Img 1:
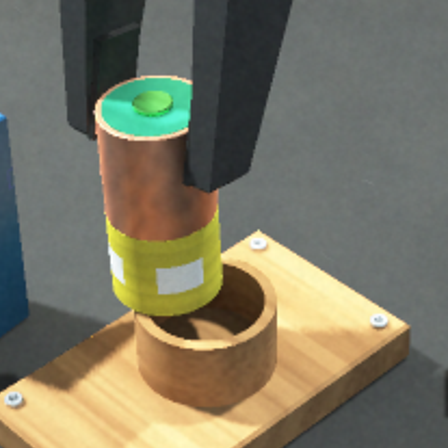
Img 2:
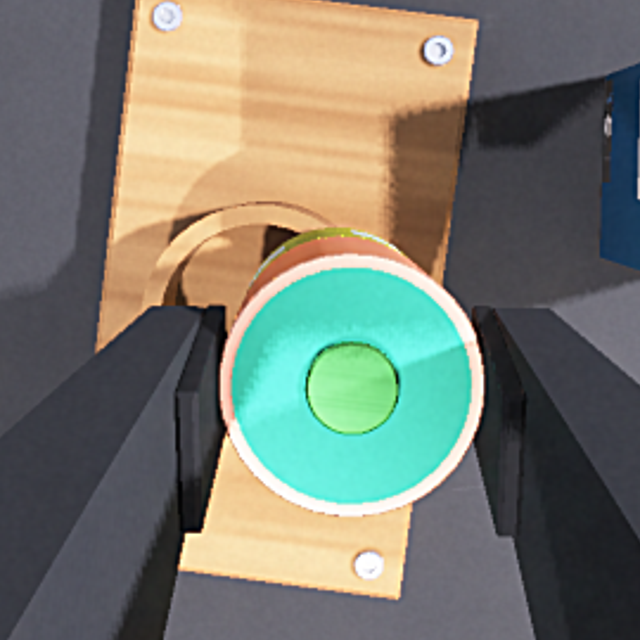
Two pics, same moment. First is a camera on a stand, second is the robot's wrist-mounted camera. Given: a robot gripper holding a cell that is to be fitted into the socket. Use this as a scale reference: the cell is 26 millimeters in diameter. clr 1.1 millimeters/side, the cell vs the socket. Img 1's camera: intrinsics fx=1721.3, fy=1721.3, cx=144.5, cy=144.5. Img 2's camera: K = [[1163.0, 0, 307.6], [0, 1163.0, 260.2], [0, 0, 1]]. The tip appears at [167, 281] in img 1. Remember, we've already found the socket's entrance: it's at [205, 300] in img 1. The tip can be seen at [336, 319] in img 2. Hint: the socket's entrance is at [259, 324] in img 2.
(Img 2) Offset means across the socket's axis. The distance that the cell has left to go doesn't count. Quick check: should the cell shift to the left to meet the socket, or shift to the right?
It should shift to the left.
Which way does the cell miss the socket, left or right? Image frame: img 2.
right
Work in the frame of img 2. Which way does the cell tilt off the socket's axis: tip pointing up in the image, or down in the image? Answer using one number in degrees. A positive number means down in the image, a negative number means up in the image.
0
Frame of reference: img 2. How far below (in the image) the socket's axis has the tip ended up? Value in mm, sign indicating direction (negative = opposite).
-0.7
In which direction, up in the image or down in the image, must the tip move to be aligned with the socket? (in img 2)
down
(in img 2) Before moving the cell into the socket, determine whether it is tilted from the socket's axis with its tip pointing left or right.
left
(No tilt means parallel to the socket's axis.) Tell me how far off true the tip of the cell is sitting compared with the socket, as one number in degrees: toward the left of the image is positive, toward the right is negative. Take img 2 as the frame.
2°
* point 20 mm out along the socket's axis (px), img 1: [202, 234]
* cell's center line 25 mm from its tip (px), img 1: [160, 196]
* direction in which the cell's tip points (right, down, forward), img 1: [0.07, 0.82, 0.57]
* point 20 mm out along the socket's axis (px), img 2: [247, 345]
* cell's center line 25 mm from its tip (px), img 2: [342, 347]
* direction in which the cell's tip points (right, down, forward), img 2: [-0.01, -0.08, 1.00]
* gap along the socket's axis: 0.6 mm
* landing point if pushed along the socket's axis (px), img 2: [336, 319]
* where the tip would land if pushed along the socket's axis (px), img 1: [167, 283]
